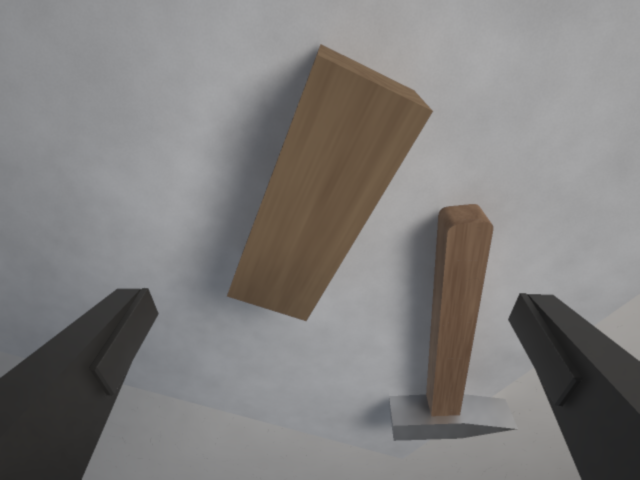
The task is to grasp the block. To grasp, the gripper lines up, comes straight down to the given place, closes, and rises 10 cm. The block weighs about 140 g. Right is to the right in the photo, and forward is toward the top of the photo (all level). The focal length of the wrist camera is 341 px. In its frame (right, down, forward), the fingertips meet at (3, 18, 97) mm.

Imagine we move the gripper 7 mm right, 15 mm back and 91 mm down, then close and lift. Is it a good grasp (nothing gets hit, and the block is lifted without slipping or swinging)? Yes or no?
Yes

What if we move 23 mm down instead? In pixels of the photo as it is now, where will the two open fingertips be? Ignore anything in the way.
(182, 253) and (483, 256)

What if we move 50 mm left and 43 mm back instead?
(51, 381) and (330, 387)

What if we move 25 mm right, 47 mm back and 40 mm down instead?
(272, 312) and (496, 315)

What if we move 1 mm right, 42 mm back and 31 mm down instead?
(215, 318) and (452, 322)

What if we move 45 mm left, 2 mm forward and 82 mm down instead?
(134, 174) and (344, 175)

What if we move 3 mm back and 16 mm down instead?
(177, 271) and (488, 275)

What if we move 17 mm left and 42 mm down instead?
(158, 222) and (420, 224)
